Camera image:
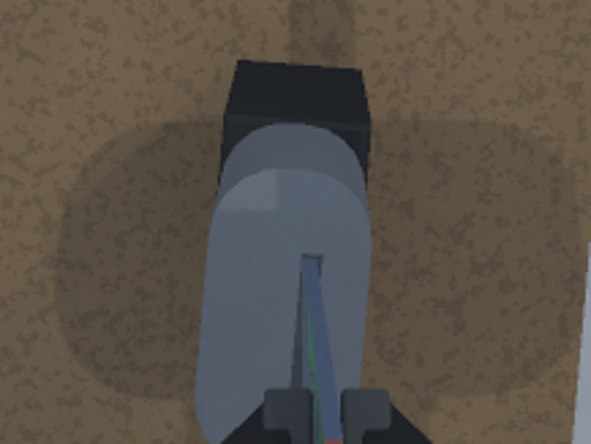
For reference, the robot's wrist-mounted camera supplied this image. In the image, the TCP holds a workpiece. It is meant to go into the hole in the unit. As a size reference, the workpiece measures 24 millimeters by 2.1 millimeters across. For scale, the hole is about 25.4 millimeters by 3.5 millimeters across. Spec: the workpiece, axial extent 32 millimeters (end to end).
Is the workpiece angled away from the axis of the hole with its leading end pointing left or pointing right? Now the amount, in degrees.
5 degrees left
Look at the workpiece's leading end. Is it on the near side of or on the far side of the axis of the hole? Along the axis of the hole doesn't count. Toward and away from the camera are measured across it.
near side
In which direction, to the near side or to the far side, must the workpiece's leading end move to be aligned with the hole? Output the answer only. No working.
far side
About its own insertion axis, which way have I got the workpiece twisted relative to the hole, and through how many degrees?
Counterclockwise, through 5 degrees.
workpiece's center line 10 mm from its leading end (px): [315, 390]
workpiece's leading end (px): [309, 337]
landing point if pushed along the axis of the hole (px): [309, 283]
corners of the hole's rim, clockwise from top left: [301, 253], [322, 254], [309, 406], [288, 405]
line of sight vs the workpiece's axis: 37 degrees
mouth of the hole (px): [305, 330]
